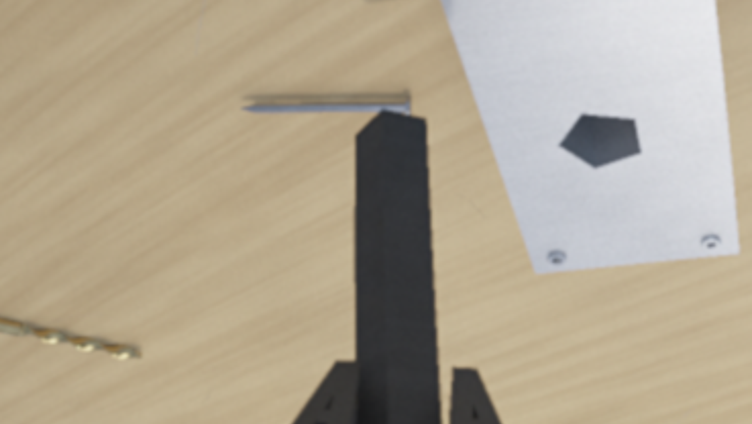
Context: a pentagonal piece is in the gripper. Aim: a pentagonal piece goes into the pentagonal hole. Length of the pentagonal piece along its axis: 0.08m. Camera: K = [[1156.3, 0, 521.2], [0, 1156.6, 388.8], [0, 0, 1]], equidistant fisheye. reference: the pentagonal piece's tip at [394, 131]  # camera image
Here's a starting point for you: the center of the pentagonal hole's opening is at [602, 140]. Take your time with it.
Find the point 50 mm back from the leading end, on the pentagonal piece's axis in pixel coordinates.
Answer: [400, 369]

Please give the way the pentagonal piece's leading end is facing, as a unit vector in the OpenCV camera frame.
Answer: [-0.08, -0.86, 0.51]

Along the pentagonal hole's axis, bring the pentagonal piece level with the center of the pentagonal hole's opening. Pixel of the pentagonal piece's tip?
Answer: [395, 121]

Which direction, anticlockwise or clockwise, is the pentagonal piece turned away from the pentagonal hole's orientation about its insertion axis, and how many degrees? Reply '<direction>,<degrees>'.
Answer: clockwise,17

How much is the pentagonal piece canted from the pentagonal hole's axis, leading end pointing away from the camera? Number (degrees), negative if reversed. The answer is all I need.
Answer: 1

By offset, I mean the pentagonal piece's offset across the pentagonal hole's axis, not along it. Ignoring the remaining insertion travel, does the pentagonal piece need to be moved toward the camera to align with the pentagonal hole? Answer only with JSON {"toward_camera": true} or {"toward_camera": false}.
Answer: {"toward_camera": false}

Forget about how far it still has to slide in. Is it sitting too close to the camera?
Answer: Yes

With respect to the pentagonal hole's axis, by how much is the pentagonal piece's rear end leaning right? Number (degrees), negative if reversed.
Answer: 6
